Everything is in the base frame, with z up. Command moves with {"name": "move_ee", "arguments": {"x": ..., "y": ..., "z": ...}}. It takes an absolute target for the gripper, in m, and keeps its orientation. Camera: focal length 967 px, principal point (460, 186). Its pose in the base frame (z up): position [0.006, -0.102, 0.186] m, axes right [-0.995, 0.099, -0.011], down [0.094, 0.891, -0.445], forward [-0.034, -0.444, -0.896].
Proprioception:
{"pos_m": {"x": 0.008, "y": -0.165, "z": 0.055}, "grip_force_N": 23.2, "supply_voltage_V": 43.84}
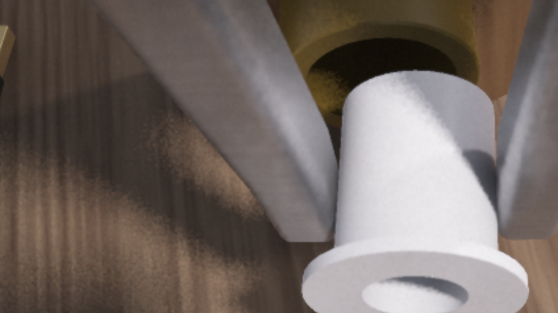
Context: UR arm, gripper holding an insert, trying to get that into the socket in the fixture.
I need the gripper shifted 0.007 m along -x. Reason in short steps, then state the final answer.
Now at {"x": 0.008, "y": -0.165, "z": 0.055}
Move by {"x": -0.007, "y": 0.000, "z": 0.000}
x: 0.008 - 0.007 = 0.001
y: -0.165 + 0.000 = -0.165
z: 0.055 + 0.000 = 0.055
So: {"name": "move_ee", "arguments": {"x": 0.001, "y": -0.165, "z": 0.055}}
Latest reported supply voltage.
43.84 V
